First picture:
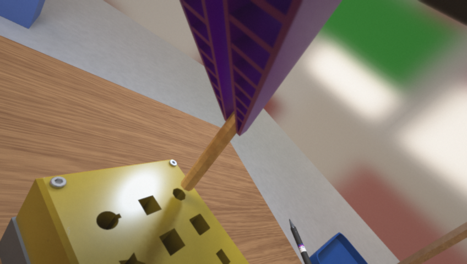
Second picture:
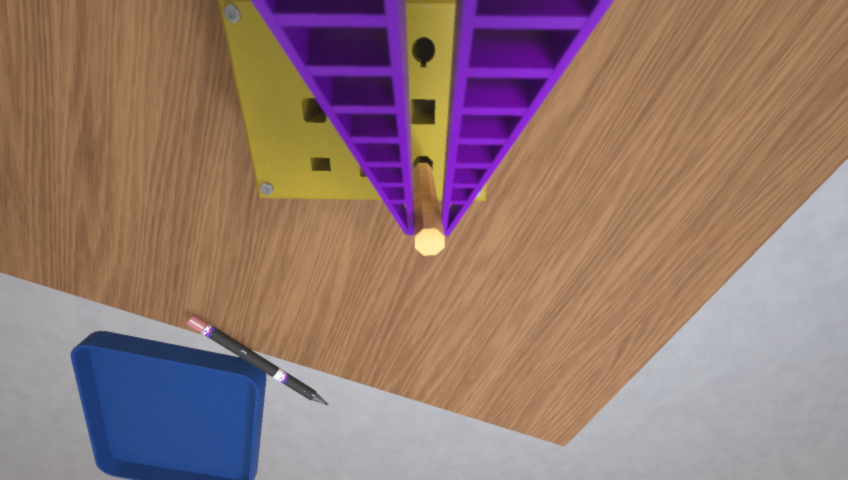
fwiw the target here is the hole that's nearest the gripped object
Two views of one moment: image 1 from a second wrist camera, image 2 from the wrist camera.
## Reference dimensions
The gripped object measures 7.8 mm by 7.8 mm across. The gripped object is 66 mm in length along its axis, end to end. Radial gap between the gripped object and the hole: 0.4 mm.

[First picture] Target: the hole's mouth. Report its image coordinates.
(179, 194)
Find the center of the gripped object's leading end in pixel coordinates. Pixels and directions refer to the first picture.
(186, 185)
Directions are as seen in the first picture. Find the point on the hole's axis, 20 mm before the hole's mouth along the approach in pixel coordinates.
(197, 173)
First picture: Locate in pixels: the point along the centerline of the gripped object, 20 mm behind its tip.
(203, 163)
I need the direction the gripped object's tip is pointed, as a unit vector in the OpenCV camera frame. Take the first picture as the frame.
[-0.58, 0.75, 0.32]
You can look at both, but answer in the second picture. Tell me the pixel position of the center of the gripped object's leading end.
(422, 172)
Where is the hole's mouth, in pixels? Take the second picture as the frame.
(422, 165)
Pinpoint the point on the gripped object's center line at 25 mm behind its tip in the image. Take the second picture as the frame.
(424, 191)
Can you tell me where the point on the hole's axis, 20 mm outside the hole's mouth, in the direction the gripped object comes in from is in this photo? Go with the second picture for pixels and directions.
(421, 180)
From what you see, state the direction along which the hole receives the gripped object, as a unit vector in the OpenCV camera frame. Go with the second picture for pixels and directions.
[0.01, -0.47, 0.88]
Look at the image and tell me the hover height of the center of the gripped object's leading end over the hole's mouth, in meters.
0.0079
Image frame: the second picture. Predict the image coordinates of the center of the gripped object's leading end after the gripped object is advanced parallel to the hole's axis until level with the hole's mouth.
(422, 166)
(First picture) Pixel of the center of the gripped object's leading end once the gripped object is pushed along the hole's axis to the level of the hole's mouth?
(179, 193)
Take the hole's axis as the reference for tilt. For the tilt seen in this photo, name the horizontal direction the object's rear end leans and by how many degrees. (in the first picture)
Left, 3°
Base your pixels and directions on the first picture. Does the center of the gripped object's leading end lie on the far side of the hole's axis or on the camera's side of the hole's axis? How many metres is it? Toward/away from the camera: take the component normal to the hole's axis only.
0.0004 m to the far side
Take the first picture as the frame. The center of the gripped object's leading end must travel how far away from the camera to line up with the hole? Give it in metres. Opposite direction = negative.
-0.0004
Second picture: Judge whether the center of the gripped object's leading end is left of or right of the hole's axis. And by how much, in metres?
0.0000 m
